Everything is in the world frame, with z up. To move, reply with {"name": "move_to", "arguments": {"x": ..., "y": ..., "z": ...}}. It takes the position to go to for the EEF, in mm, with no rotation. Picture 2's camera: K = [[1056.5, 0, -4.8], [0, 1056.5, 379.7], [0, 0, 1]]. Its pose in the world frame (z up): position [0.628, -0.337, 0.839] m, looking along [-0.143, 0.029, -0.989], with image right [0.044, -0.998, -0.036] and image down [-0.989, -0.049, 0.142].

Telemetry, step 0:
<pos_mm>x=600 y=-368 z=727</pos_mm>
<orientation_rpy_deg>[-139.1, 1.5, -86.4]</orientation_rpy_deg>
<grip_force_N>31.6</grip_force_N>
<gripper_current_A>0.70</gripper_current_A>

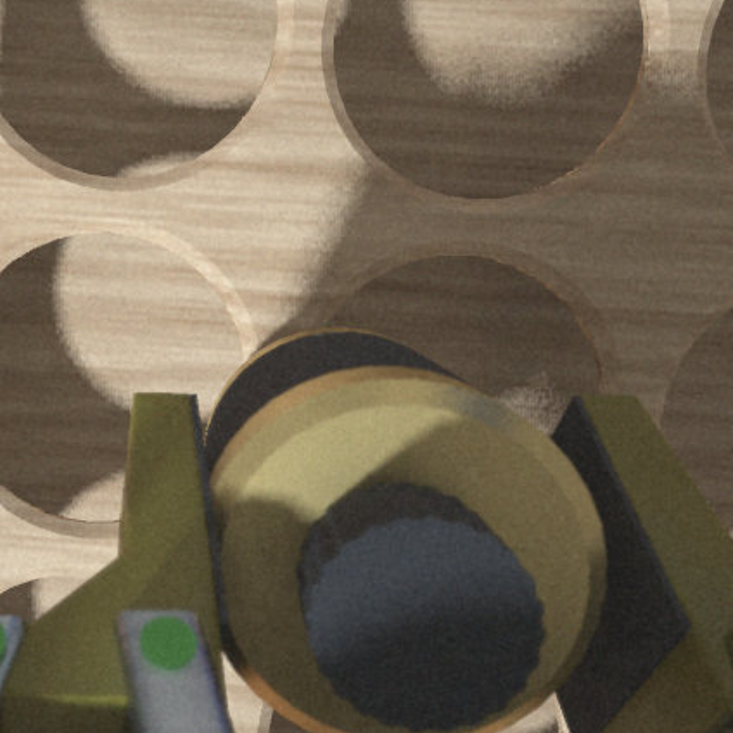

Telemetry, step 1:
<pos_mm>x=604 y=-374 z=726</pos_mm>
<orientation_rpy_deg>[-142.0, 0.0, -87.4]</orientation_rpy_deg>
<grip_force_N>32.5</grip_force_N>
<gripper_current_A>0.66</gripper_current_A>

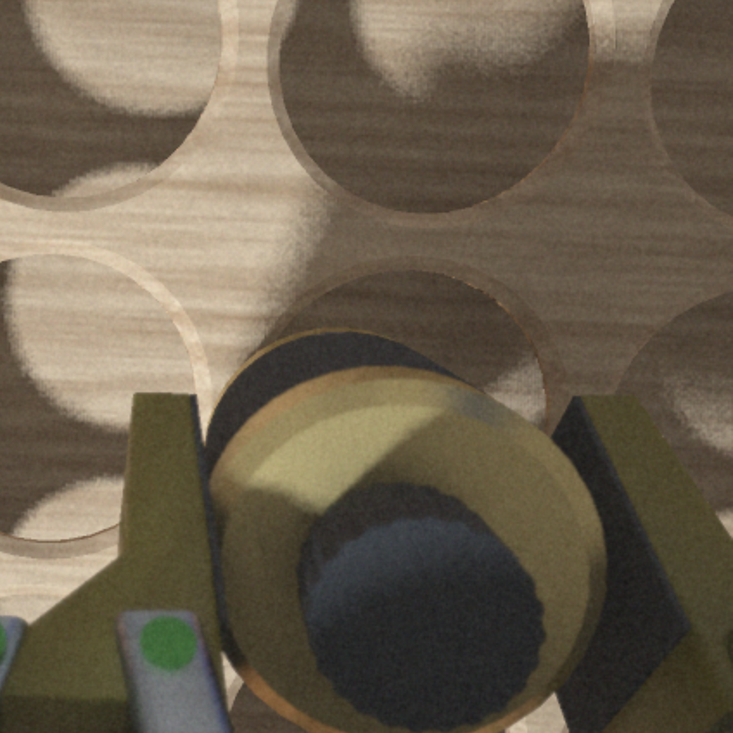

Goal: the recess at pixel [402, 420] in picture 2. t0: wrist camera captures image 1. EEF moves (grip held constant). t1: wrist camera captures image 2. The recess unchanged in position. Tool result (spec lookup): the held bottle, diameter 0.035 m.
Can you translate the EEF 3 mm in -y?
{"name": "move_to", "arguments": {"x": 604, "y": -377, "z": 726}}

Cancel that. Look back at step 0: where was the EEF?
x=600 y=-368 z=727

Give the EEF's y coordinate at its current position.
-374 mm

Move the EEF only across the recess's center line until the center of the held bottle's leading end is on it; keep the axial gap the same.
{"name": "move_to", "arguments": {"x": 608, "y": -385, "z": 726}}
